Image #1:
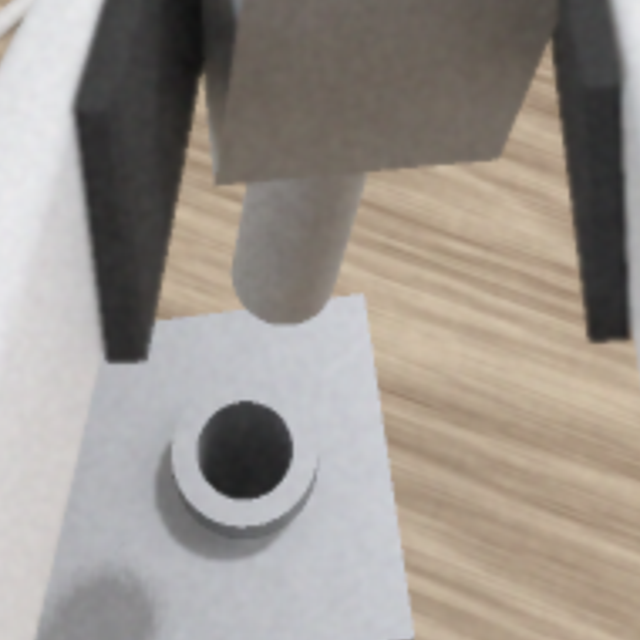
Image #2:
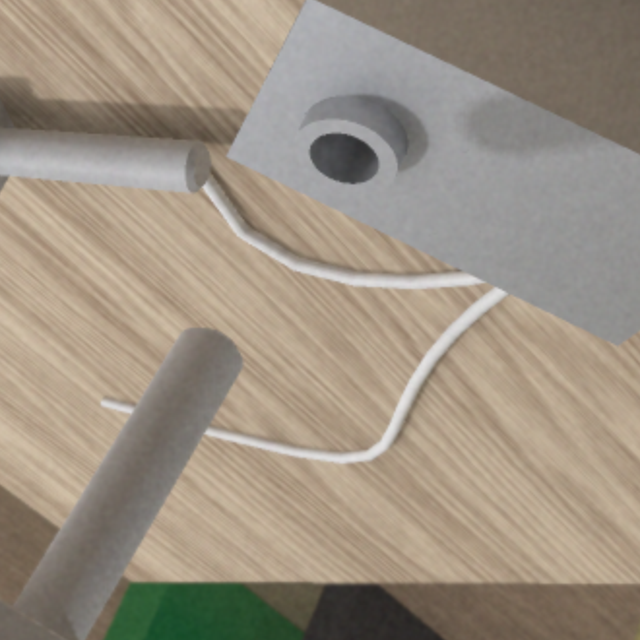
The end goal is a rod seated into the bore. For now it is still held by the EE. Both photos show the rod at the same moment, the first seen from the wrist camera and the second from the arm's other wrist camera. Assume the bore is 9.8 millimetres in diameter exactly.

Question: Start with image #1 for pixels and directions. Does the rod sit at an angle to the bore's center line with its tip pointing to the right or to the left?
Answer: Left

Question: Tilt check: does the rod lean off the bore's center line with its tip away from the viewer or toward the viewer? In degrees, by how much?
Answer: Away, 3 degrees

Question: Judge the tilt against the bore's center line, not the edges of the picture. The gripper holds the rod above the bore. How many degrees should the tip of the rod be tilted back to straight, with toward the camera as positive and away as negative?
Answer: +3°

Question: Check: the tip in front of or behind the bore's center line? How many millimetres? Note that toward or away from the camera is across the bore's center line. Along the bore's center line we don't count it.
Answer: Behind, 4 mm

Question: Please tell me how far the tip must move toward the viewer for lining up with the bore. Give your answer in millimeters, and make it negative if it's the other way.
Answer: 4

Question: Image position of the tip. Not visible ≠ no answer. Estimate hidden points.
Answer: (282, 277)

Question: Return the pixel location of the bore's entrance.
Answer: (244, 450)

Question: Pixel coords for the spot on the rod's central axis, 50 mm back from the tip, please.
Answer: (339, 38)

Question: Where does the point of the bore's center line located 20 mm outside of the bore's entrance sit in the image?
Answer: (240, 379)

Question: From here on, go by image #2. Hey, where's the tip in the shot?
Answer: (214, 345)

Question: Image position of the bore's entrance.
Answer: (343, 158)

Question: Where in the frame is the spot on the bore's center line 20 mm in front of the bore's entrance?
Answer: (290, 272)

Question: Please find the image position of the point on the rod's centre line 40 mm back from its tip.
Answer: (70, 586)

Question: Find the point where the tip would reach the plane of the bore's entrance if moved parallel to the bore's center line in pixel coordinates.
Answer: (302, 161)

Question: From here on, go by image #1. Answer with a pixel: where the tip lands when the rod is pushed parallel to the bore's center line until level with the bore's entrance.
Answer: (285, 402)
